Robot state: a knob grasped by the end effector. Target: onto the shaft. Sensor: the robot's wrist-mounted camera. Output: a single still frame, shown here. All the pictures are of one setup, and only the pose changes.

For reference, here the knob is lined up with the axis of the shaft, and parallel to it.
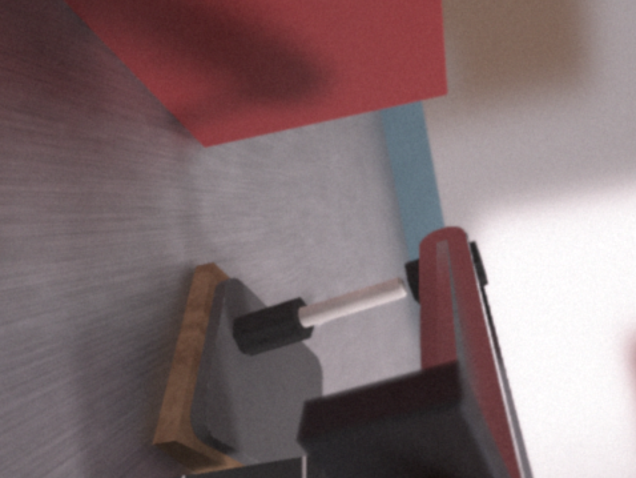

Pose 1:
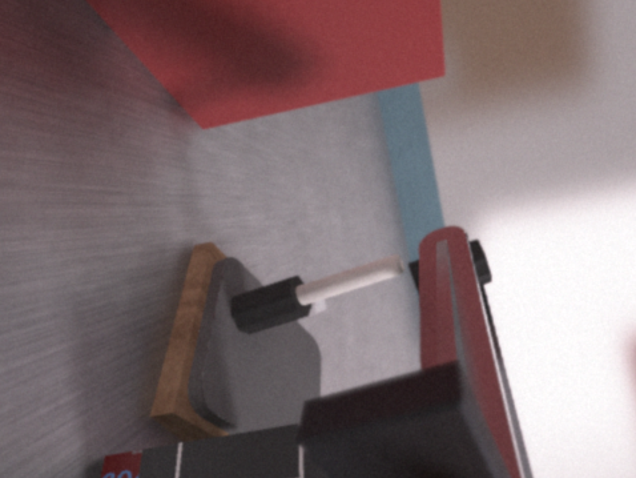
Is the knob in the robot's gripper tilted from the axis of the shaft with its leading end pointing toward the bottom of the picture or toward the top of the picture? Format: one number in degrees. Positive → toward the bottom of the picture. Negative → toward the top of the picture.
2

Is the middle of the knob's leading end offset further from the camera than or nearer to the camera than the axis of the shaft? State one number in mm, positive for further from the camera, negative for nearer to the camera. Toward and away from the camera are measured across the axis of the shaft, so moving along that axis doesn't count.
-3.0

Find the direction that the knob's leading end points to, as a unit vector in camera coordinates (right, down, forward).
[-0.94, 0.33, 0.04]

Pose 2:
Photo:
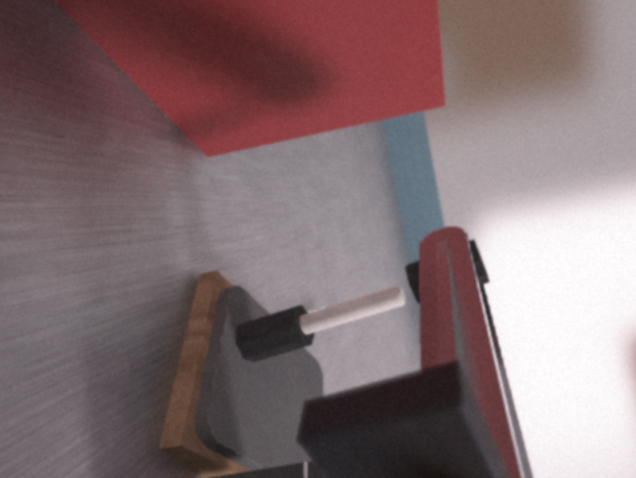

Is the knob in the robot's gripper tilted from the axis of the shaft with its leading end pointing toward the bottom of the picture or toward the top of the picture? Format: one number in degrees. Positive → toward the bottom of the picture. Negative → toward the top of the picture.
3

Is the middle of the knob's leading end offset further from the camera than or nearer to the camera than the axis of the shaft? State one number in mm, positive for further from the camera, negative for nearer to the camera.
-4.0

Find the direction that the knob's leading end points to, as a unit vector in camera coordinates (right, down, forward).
[-0.91, 0.35, 0.21]

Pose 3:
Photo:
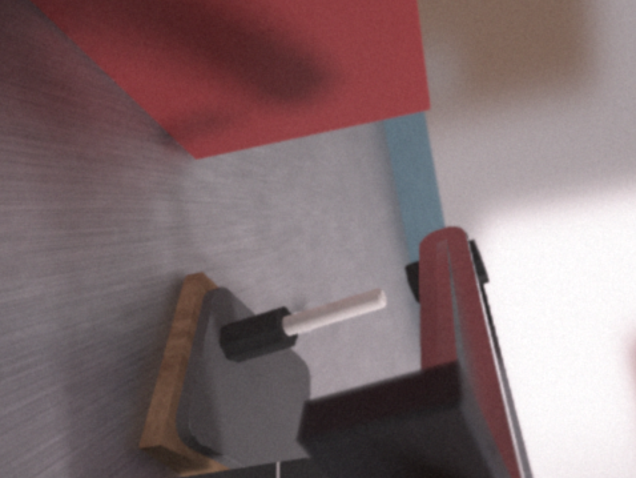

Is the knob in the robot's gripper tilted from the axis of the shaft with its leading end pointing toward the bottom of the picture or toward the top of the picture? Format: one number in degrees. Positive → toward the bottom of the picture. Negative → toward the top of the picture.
4

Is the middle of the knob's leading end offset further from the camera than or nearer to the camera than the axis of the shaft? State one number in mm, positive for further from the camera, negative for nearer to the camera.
-3.9

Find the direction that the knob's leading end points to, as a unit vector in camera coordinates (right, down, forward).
[-0.91, 0.35, 0.22]

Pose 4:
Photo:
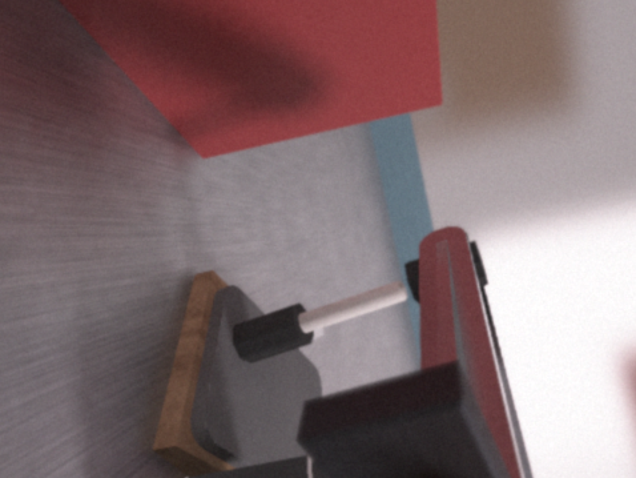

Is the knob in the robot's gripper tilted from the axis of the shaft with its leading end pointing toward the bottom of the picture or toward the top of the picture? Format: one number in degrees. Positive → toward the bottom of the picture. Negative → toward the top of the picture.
-1

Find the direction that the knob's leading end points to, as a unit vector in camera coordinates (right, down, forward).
[-0.93, 0.29, 0.21]

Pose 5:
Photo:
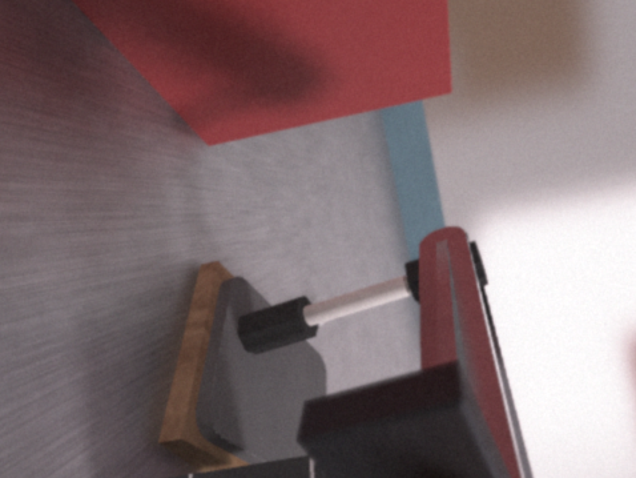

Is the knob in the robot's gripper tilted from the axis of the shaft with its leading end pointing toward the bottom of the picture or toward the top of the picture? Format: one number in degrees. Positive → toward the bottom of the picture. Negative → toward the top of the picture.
0

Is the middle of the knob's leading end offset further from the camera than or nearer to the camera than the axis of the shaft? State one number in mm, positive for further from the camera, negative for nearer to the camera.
0.0

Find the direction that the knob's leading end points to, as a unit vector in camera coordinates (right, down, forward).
[-0.93, 0.29, 0.21]

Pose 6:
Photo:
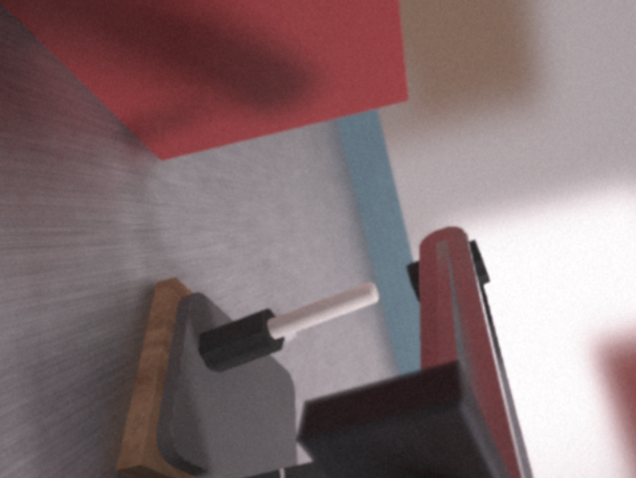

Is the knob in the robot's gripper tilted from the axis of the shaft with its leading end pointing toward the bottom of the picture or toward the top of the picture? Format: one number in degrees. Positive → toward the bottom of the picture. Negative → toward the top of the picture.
0

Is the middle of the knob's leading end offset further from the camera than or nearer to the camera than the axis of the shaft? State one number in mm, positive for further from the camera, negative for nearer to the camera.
2.3

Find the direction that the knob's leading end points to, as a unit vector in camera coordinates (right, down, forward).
[-0.93, 0.34, 0.14]

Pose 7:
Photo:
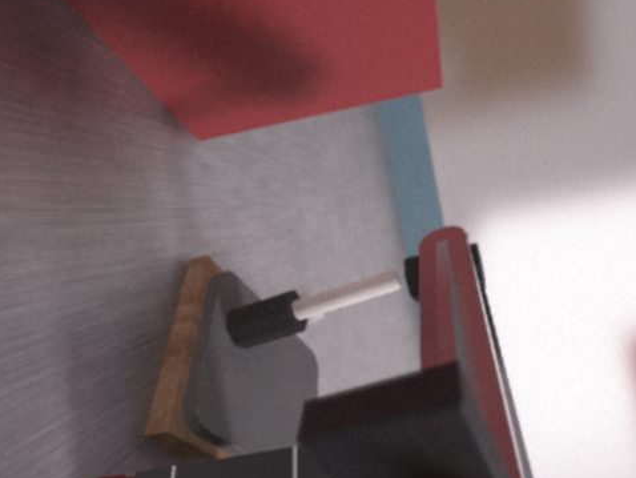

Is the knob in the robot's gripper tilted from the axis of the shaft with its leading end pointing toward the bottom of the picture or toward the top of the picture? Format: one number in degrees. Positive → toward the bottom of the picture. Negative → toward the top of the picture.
-6

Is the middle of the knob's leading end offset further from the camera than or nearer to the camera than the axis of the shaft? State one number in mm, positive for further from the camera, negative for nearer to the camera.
1.0

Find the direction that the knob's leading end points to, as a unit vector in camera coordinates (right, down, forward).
[-0.95, 0.19, 0.23]
